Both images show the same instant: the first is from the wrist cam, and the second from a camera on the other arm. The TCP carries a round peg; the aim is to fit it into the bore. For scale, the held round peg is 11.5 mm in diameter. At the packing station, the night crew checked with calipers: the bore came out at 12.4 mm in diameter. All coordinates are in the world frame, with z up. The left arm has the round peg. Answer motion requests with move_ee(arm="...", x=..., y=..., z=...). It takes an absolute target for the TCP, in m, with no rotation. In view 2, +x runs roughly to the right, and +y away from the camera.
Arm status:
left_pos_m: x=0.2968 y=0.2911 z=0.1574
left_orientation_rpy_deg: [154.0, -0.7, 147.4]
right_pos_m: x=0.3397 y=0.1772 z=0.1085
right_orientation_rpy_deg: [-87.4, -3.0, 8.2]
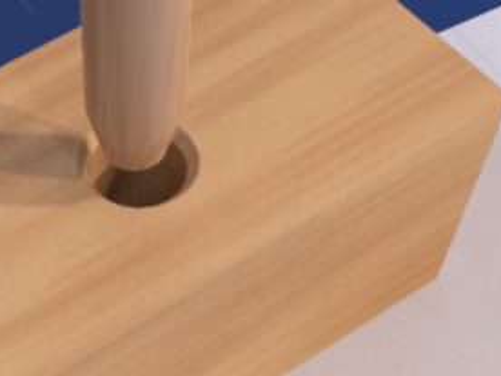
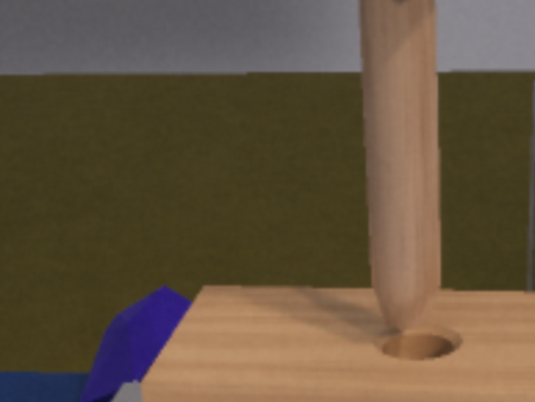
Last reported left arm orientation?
[154.0, -0.7, 147.4]
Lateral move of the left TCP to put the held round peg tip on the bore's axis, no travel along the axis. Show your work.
Now at x=0.2968 y=0.2911 z=0.1574
Move by x=0.0015 y=0.0011 z=0.0000
x: 0.2968 + 0.0015 = 0.2983
y: 0.2911 + 0.0011 = 0.2922
z: 0.1574 + 0.0000 = 0.1574
=> move_ee(arm="left", x=0.2983, y=0.2922, z=0.1574)
